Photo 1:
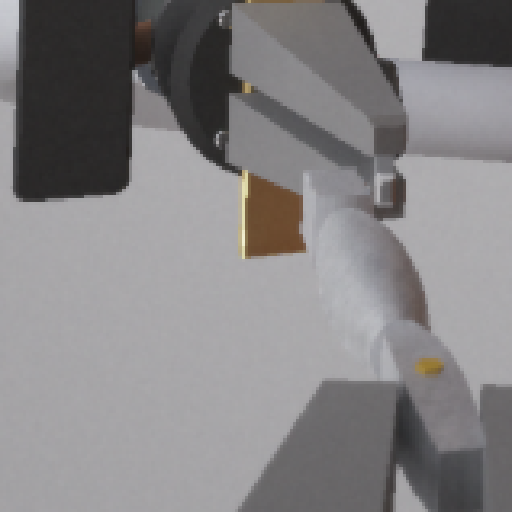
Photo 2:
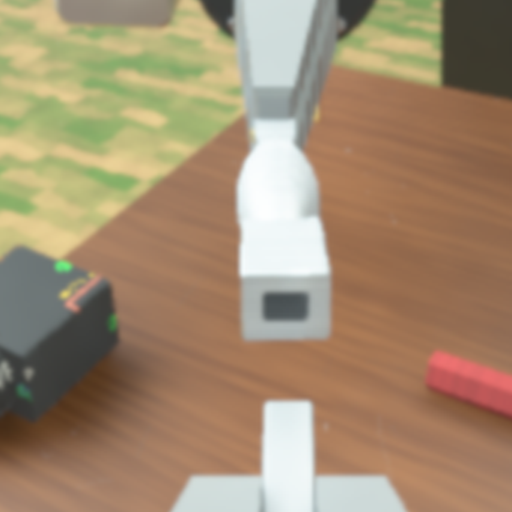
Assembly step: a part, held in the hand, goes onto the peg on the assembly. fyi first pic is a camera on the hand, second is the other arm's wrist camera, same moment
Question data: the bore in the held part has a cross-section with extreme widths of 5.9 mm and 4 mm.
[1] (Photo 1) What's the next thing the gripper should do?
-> Swing the part's rear end 9.5° left, pivoting on its leading end. Move the part 10 mm right and 1 mm farther from the camera. Then slide it straight on.
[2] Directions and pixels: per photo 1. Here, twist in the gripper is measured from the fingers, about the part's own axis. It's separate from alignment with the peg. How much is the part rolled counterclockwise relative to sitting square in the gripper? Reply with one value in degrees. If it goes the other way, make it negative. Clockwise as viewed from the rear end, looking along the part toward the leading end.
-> 0.4
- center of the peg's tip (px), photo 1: (385, 191)
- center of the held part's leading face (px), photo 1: (329, 200)
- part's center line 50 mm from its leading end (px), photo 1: (381, 312)
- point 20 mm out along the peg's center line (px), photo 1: (388, 230)
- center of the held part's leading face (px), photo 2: (285, 306)
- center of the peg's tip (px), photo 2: (288, 409)
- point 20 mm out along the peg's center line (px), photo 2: (288, 307)
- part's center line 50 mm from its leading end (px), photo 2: (276, 176)
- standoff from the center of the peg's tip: 6 mm
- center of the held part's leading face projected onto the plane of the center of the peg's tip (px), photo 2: (285, 339)
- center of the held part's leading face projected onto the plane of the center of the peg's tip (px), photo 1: (330, 189)
